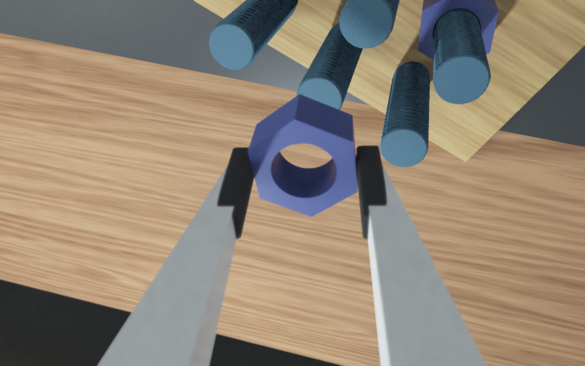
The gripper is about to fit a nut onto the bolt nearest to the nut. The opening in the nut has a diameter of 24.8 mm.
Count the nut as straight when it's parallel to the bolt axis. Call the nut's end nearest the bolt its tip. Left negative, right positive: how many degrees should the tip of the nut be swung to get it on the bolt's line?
8°
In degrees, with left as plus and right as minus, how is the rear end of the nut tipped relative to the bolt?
-8°
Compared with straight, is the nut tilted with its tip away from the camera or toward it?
It's tilted with its tip away from the camera.
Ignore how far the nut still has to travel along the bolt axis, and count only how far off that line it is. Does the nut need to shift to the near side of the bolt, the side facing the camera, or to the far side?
far
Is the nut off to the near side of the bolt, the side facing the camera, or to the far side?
near
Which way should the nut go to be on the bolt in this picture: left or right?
left
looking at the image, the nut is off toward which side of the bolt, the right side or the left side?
the right side
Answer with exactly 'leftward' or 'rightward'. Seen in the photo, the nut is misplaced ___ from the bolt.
rightward
